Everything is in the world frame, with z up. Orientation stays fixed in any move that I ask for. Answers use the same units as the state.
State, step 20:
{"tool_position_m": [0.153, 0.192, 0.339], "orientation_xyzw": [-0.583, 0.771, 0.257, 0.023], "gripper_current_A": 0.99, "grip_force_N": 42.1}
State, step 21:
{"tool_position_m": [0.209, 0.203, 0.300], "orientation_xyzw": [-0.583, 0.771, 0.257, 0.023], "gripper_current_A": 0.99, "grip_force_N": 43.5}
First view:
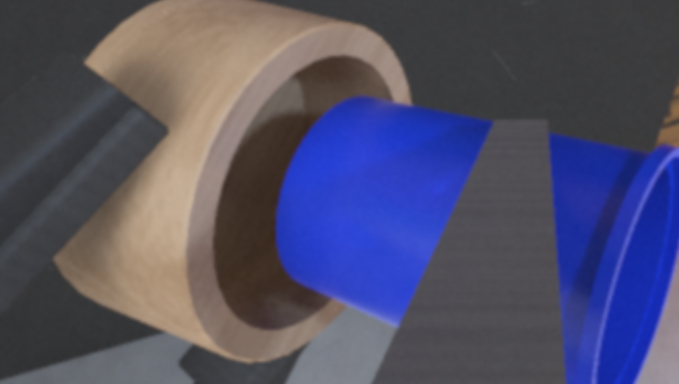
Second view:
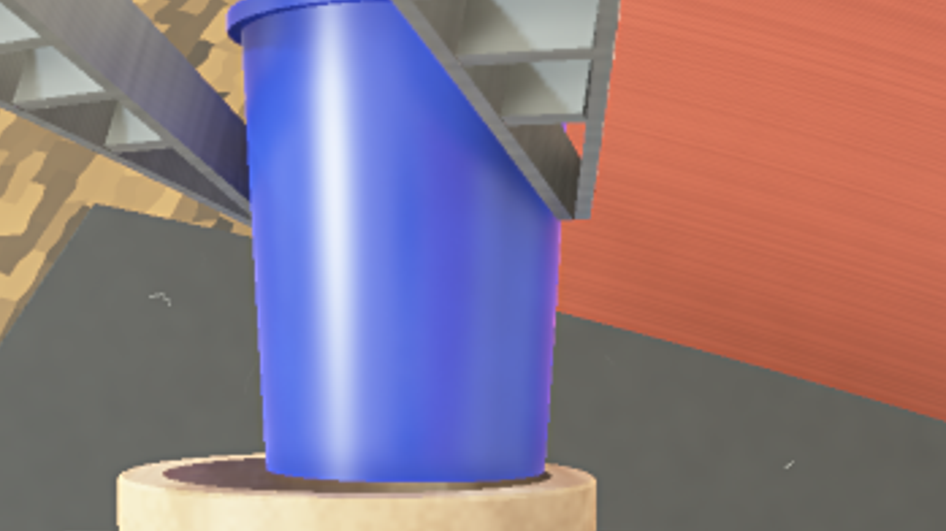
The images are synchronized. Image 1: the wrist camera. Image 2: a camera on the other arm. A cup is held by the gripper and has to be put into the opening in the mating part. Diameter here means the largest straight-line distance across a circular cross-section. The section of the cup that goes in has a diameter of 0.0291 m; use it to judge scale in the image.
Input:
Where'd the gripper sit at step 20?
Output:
[0.153, 0.192, 0.339]
